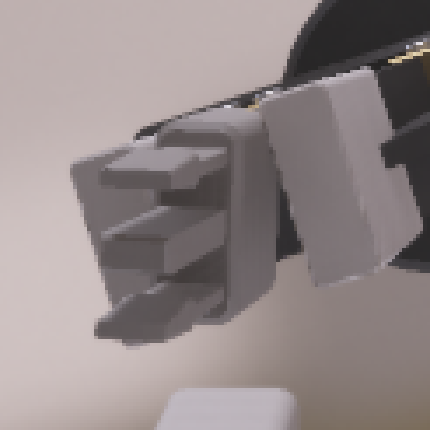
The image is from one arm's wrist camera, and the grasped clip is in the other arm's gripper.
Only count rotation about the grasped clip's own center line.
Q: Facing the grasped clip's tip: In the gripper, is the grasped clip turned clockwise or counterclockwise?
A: Clockwise
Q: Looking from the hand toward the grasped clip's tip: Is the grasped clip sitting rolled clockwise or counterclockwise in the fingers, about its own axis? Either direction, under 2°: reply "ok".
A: Counterclockwise
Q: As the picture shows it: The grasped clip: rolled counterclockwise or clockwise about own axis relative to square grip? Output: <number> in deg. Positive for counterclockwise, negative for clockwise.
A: -20
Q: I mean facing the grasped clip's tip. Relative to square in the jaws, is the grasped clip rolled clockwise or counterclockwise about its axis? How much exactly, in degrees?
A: Clockwise, 20°
